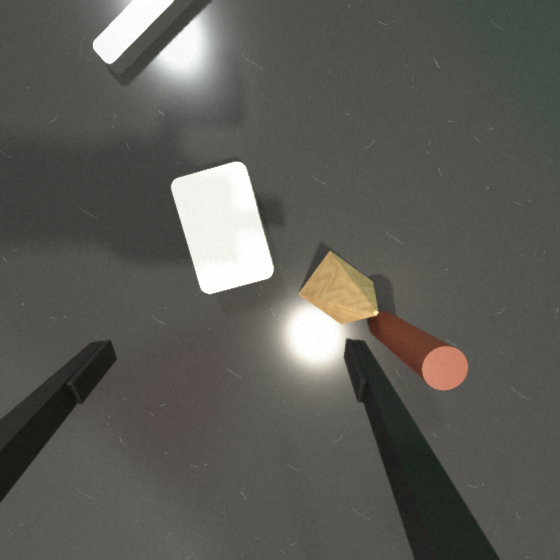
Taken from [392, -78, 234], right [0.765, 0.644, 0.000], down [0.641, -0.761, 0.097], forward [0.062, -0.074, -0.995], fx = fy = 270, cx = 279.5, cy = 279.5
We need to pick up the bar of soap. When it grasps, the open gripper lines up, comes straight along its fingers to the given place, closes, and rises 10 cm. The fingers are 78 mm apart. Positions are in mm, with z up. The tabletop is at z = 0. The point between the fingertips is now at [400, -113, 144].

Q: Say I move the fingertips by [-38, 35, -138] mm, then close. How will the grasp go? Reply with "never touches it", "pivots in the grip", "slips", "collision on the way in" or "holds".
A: collision on the way in

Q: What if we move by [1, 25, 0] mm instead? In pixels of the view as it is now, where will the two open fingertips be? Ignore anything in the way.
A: [162, 296] and [396, 295]

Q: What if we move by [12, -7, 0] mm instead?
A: [130, 384] and [357, 383]

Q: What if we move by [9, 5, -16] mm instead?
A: [166, 340] and [360, 339]

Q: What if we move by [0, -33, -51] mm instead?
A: [136, 360] and [281, 359]
